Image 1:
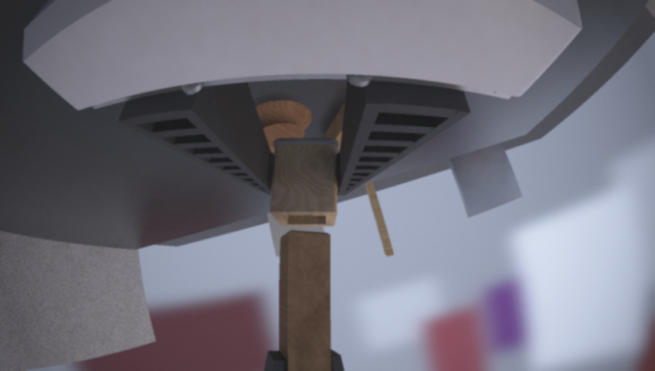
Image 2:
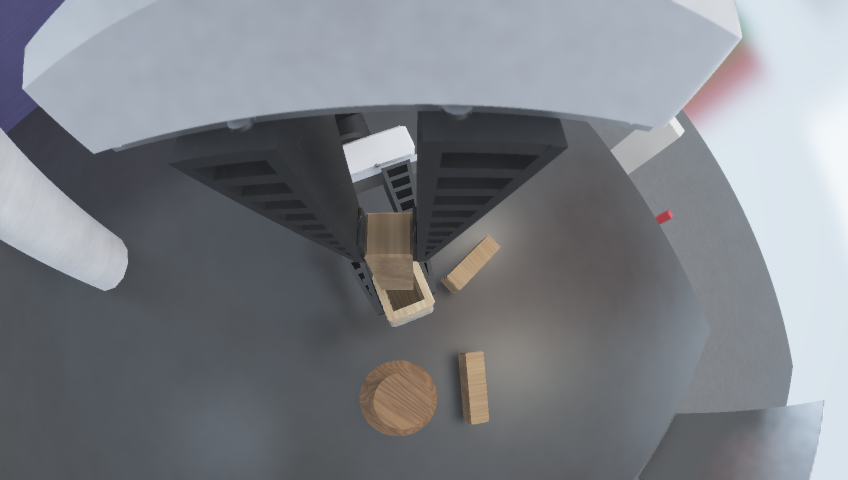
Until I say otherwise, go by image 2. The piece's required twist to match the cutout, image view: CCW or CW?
CCW
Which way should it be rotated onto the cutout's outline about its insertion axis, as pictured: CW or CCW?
CCW
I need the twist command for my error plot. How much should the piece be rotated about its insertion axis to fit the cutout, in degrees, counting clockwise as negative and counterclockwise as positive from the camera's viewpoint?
21°
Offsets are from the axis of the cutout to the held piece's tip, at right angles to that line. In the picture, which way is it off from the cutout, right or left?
left
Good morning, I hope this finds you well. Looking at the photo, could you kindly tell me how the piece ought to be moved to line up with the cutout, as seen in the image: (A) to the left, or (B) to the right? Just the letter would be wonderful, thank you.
B
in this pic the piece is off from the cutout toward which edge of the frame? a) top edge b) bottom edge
a
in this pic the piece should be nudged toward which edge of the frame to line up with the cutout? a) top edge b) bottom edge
b
